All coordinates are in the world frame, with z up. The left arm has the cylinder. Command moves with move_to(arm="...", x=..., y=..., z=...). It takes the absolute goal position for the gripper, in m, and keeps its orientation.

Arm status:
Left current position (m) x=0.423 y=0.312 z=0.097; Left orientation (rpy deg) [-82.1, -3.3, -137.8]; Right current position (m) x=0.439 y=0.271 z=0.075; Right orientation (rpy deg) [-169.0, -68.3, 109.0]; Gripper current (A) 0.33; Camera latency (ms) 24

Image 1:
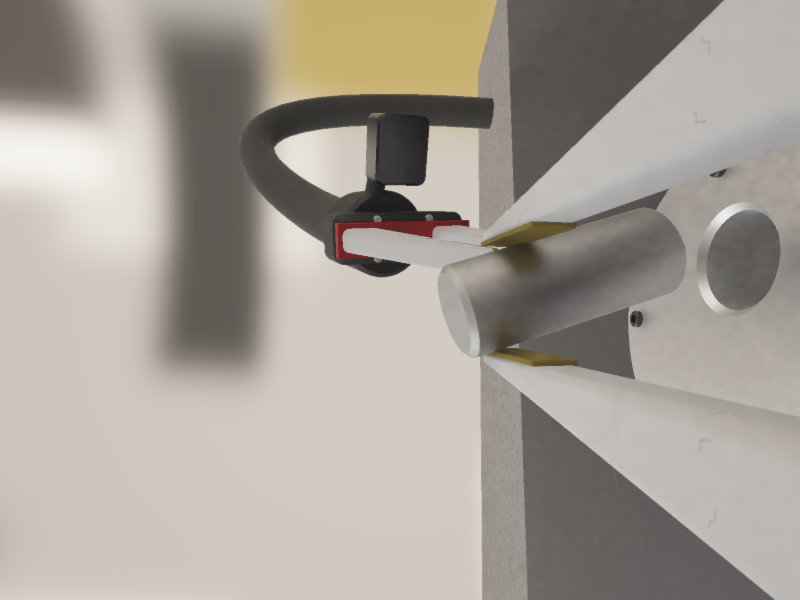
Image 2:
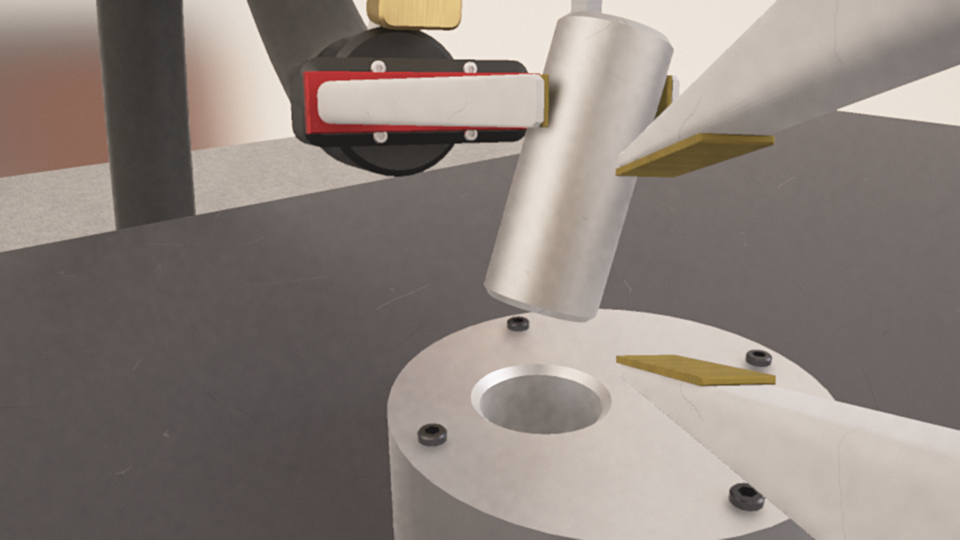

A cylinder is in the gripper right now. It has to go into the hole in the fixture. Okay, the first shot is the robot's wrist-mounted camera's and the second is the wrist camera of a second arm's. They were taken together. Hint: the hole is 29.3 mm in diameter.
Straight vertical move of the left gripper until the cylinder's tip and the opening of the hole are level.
move_to(arm="left", x=0.423, y=0.312, z=0.074)
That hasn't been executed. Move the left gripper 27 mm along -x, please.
move_to(arm="left", x=0.396, y=0.312, z=0.097)
